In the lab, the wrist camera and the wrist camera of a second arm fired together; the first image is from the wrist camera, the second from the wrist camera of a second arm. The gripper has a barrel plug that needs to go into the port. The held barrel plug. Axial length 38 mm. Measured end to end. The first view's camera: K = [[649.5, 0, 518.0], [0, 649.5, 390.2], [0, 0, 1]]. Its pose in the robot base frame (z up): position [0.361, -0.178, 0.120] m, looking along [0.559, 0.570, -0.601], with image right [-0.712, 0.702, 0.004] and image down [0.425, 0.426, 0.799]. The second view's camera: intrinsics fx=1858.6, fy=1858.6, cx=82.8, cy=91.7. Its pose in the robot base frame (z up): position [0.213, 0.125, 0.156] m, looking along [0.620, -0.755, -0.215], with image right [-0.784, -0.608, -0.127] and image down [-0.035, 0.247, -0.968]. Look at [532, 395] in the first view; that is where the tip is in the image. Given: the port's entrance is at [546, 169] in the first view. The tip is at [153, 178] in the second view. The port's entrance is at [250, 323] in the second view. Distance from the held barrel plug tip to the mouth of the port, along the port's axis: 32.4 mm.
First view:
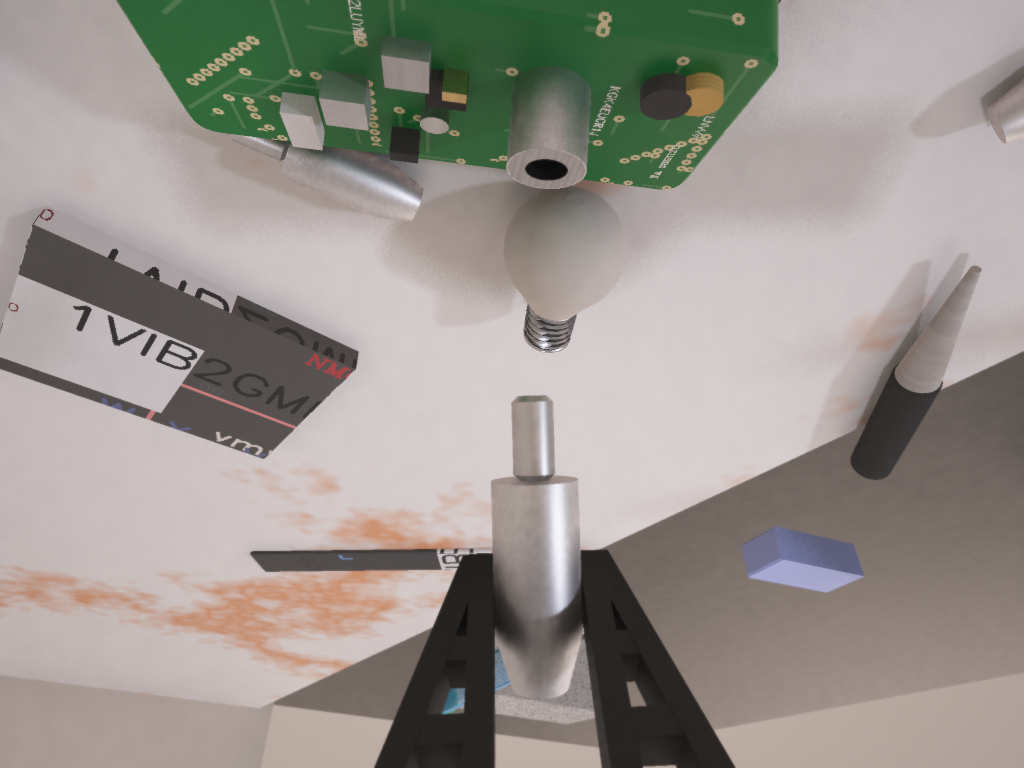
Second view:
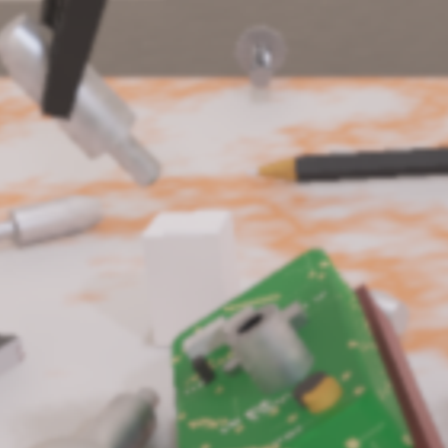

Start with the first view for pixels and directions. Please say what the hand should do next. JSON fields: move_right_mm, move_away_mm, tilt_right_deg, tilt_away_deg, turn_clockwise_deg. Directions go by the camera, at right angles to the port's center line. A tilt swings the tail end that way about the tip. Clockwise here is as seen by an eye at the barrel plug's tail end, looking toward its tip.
{"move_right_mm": 0.0, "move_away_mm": 1.0, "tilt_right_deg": -5, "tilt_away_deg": -8, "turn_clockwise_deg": 0}
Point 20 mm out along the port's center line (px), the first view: [537, 306]
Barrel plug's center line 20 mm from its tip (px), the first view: [536, 549]
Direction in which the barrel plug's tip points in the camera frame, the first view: [-0.03, -1.00, 0.02]
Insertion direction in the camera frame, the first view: [0.07, -0.98, 0.16]
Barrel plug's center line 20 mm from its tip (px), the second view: [78, 100]
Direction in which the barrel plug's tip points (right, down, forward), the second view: [0.67, 0.69, 0.26]
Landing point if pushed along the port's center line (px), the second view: [255, 320]
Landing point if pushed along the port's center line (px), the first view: [546, 166]
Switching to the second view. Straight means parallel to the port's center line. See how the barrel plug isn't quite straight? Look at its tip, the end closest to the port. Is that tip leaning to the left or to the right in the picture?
Right
